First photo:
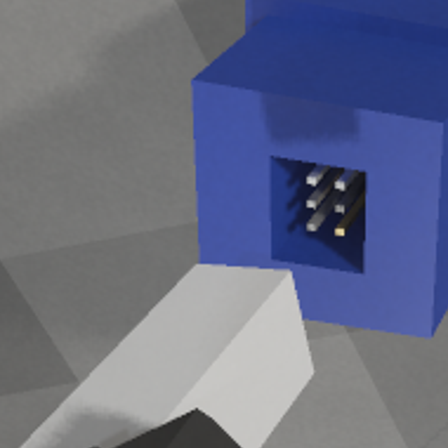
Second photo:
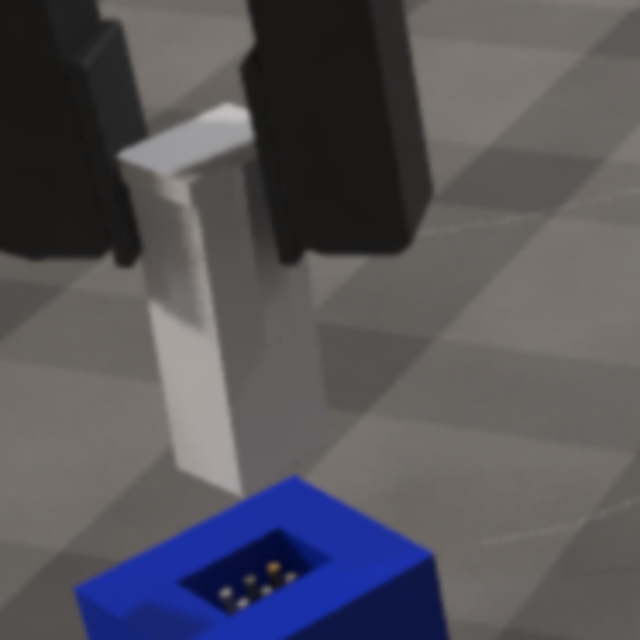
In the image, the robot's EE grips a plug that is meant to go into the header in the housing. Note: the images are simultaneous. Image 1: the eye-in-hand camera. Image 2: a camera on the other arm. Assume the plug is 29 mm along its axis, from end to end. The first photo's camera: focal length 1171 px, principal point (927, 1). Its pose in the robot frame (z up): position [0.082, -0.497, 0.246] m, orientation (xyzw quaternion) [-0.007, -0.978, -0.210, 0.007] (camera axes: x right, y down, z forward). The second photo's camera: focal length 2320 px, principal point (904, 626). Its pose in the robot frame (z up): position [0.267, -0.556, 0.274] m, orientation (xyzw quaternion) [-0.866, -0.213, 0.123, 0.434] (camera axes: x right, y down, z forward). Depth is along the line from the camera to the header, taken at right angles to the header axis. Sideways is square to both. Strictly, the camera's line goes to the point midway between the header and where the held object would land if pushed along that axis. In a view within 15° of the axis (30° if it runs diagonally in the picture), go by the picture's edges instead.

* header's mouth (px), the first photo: (318, 216)
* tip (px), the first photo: (258, 316)
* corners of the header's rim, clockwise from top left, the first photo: (269, 155), (366, 171), (364, 274), (271, 259)
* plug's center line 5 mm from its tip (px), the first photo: (222, 361)
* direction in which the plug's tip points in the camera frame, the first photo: [0.05, -0.43, 0.90]
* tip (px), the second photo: (255, 457)
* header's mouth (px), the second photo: (255, 570)
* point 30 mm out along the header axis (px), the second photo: (182, 263)
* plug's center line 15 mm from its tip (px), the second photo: (232, 303)
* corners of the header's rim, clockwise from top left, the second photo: (174, 582), (279, 527), (334, 559), (229, 616)
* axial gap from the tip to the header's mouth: 10.5 mm
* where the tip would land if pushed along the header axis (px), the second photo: (278, 558)
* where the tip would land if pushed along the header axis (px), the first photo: (318, 239)

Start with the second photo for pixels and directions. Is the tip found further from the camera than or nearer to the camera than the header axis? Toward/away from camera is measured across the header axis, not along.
further

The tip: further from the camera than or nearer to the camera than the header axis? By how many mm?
1.2 mm further

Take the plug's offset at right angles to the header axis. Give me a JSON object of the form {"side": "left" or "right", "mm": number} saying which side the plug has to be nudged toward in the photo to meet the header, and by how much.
{"side": "left", "mm": 2.1}

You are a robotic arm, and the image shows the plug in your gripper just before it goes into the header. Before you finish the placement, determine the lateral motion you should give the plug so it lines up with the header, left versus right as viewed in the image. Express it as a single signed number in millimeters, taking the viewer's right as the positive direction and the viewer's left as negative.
-2.1 mm

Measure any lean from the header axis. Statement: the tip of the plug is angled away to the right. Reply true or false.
false

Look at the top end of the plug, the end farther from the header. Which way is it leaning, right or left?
Right

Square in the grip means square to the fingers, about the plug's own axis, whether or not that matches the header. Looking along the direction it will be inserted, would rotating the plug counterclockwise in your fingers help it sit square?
Yes

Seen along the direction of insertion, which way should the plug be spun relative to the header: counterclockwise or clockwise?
It should be spun clockwise.

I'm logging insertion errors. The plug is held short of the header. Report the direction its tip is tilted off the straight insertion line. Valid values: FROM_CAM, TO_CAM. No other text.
FROM_CAM

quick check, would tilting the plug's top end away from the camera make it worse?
no

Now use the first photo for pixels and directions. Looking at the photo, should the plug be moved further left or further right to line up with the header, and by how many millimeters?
Further left, 1.2 mm

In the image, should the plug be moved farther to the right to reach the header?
No
